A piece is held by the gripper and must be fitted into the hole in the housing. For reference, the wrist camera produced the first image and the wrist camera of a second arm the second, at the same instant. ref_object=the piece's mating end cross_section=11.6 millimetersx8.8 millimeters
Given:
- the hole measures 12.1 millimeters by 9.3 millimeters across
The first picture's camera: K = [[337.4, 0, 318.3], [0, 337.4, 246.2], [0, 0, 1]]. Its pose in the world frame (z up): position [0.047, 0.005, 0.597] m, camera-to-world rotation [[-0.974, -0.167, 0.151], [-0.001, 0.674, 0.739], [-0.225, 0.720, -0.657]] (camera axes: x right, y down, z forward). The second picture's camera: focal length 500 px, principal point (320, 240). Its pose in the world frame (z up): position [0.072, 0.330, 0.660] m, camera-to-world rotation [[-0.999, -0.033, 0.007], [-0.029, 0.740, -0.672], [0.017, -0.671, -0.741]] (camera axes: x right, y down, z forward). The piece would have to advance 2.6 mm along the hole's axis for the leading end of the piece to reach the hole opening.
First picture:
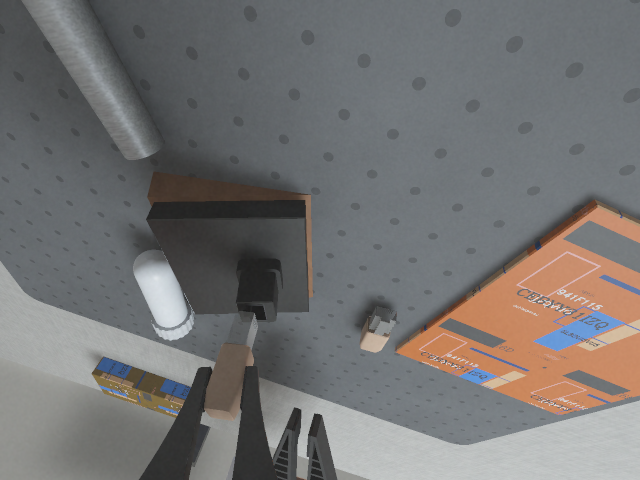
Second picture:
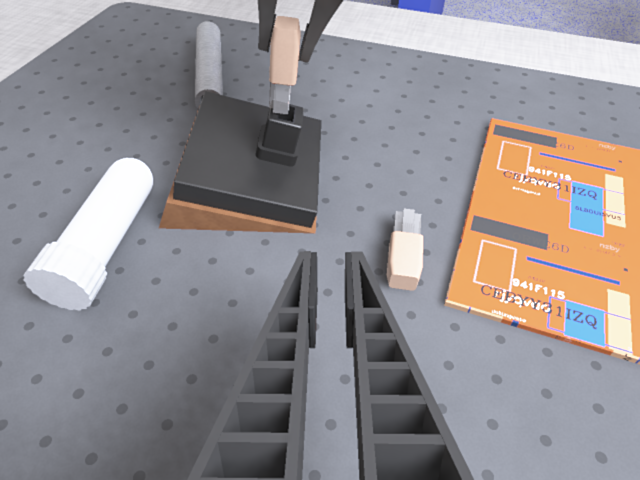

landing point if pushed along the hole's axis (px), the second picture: (280, 111)
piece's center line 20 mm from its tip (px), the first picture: (235, 363)
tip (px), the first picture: (249, 318)
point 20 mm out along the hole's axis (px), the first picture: (251, 357)
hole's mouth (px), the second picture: (286, 112)
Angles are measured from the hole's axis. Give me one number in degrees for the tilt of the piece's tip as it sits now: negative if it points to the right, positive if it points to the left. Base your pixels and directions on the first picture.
-9°
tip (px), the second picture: (281, 106)
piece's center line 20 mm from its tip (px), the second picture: (284, 66)
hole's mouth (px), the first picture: (256, 312)
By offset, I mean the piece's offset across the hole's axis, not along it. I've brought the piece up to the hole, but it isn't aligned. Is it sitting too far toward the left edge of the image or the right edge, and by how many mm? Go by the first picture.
The left edge, 3 mm
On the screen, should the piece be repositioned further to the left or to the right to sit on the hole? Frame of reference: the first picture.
It should be repositioned further to the right.
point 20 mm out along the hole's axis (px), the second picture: (296, 74)
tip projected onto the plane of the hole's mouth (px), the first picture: (249, 313)
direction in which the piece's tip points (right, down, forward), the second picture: [-0.11, 0.67, 0.74]
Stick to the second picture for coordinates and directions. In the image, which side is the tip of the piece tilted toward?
Right
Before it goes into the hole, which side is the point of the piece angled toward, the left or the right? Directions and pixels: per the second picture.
It's angled toward the right.
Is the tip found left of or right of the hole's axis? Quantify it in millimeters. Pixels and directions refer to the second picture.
3 mm left
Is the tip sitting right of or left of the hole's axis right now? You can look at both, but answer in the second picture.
left
